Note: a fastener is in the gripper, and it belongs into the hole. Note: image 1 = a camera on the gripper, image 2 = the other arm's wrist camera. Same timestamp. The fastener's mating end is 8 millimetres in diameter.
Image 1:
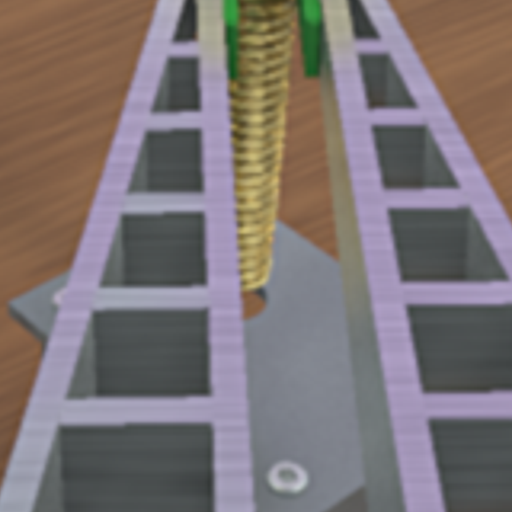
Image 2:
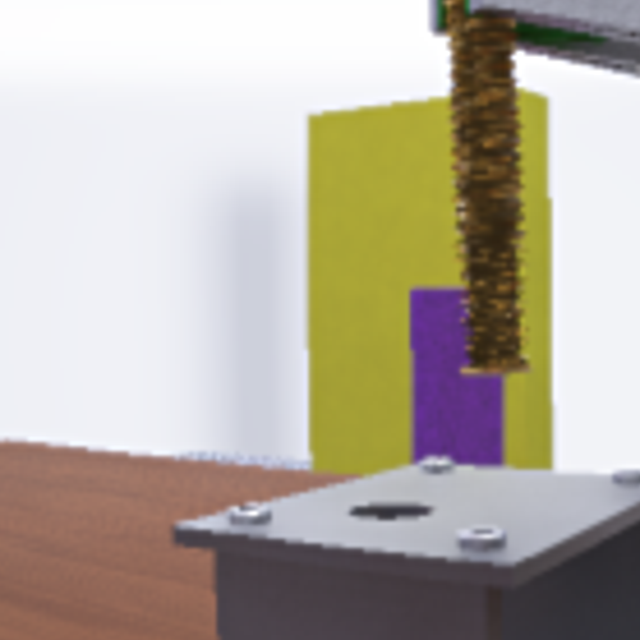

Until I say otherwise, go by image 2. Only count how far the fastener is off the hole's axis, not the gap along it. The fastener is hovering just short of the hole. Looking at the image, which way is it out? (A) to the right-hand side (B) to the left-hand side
A
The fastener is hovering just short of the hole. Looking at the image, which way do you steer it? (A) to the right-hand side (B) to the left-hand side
B
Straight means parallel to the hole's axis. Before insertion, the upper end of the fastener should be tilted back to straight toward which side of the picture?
Right
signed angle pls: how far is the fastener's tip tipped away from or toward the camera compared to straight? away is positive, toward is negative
-2°
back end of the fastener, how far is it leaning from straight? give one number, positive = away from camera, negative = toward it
+2°
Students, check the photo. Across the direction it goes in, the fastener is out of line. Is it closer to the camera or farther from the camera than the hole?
Farther
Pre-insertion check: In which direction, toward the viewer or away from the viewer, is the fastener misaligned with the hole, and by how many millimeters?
Away from the viewer, 3.9 mm
